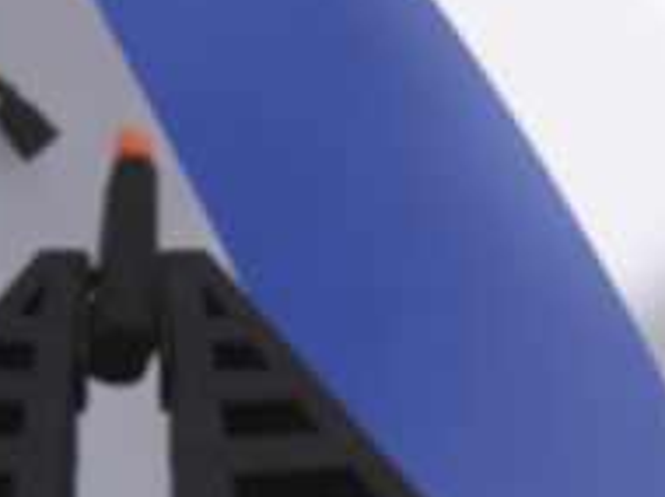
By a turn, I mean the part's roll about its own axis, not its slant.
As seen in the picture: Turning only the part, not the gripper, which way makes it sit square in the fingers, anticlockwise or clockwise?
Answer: anticlockwise
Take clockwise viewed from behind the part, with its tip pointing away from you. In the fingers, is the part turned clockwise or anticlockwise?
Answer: clockwise
